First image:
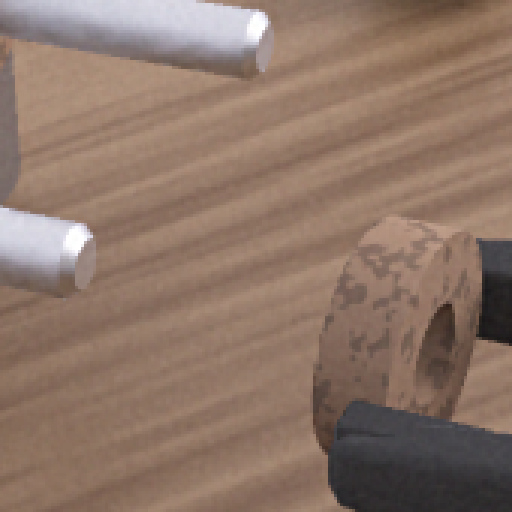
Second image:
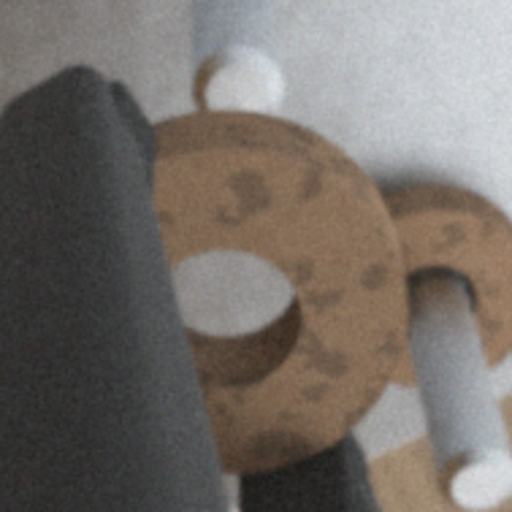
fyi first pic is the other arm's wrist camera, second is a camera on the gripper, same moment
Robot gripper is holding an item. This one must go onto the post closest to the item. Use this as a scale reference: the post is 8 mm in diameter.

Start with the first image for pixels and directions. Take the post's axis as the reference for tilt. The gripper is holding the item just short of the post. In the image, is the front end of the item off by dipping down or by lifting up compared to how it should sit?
up

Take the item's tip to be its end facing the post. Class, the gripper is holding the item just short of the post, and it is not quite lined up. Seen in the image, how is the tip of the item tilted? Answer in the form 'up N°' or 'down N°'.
up 2°

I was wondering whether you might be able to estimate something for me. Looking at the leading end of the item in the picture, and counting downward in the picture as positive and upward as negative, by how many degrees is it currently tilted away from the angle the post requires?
-2°

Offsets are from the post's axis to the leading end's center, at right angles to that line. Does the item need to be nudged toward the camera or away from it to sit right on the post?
Toward it

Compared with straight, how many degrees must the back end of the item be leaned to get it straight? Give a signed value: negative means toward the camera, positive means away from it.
+3°

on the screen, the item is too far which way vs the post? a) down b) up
a

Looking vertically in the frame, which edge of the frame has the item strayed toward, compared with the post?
The bottom edge
